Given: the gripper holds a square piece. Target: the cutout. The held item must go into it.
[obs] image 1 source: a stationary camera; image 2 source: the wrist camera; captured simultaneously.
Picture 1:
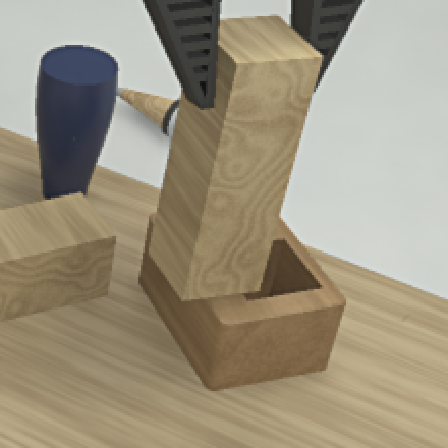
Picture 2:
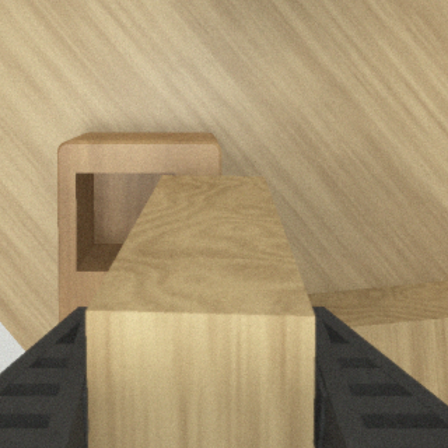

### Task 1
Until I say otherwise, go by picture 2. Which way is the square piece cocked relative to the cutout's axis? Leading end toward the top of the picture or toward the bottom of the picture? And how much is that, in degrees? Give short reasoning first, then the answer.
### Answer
Leading end at [213, 225]
50 mm back along its center line: [208, 291]
If it were straight, that would be at [220, 282]
The difference has a component of 8.8 px toward the bottom of the picture
At about 4.6 px/mm, that's 8.8 / 4.6 = 1.9 mm
Its rear end leans asin(1.9 / 50) = 2° that way, so its leading end points toward the top of the picture
Final answer: up, 2°

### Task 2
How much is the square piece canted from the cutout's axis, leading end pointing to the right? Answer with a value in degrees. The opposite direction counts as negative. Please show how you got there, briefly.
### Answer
Leading end at [213, 225]
50 mm back along its center line: [208, 291]
If it were straight, that would be at [220, 282]
The difference has a component of 12.1 px to the left
At about 4.66 px/mm, that's 12.1 / 4.66 = 2.6 mm
Its rear end leans asin(2.6 / 50) = 3° that way, so its leading end points to the right
Final answer: 3
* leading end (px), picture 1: [202, 271]
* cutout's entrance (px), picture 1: [266, 268]
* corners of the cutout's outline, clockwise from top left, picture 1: [211, 250], [284, 238], [323, 287], [247, 301]
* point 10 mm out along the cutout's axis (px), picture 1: [271, 248]
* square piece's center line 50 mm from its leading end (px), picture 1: [230, 155]
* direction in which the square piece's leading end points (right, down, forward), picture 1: [-0.06, 0.80, 0.60]
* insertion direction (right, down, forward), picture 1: [-0.02, 0.77, 0.64]
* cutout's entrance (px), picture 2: [125, 222]
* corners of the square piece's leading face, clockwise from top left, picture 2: [162, 175], [264, 176], [263, 276], [162, 274]
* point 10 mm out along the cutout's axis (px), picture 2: [121, 230]
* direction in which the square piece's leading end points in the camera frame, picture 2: [0.06, -0.08, 0.99]
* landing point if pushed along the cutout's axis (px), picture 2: [212, 222]
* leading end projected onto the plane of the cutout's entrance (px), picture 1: [200, 279]

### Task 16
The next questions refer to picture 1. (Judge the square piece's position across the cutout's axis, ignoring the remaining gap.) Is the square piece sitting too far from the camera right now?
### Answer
No

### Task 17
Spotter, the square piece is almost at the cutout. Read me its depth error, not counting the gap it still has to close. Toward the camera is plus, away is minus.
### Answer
+15.0 mm
